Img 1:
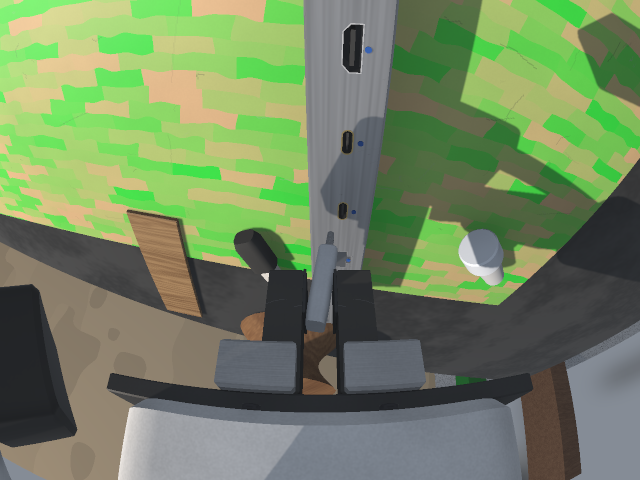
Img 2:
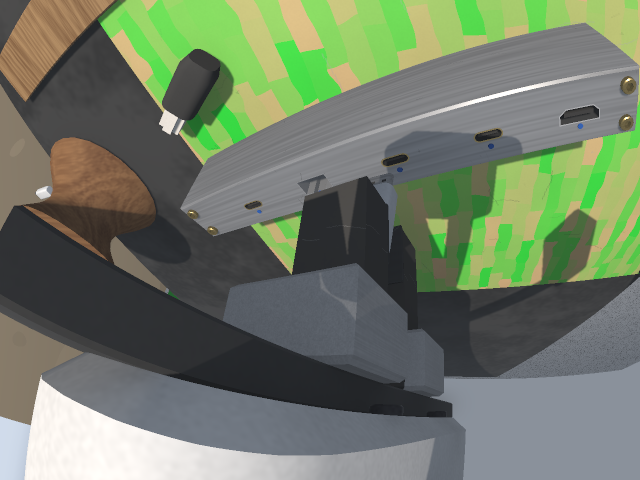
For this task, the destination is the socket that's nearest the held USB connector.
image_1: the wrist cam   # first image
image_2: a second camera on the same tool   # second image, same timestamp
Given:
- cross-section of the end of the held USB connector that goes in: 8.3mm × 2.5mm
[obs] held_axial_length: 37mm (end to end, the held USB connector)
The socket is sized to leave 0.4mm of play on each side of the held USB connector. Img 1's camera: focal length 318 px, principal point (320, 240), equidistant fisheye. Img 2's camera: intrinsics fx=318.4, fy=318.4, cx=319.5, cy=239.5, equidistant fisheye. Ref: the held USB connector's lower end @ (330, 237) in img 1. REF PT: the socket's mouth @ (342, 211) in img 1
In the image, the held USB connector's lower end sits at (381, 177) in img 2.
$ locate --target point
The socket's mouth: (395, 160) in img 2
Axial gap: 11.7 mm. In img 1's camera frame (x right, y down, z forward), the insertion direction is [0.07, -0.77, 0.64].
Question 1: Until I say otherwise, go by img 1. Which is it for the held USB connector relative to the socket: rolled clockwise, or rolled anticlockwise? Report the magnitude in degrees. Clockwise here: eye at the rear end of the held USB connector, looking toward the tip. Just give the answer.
0°
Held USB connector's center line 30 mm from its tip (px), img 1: (318, 308)
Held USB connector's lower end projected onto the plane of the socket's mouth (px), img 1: (332, 215)
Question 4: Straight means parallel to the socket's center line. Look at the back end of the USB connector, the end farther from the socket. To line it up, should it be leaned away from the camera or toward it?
Toward it
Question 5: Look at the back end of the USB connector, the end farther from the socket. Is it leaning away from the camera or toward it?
Away
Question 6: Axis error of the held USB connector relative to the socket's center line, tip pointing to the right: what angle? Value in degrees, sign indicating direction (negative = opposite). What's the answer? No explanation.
+5
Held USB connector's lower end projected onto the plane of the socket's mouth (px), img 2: (382, 153)
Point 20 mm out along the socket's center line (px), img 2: (394, 204)
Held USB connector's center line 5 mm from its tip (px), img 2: (379, 188)
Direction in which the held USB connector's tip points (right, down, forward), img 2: [0.25, -0.77, 0.59]
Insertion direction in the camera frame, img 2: [0.17, -0.82, 0.55]
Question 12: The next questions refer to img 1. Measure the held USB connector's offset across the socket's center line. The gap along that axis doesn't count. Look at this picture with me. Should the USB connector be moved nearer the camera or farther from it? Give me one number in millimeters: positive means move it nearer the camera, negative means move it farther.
+2.8 mm
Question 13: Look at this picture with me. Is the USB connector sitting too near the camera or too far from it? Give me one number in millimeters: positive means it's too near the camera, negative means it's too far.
-2.8 mm
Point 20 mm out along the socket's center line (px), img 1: (341, 250)
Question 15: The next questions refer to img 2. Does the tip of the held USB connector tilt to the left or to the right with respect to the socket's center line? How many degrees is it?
Right, 4°
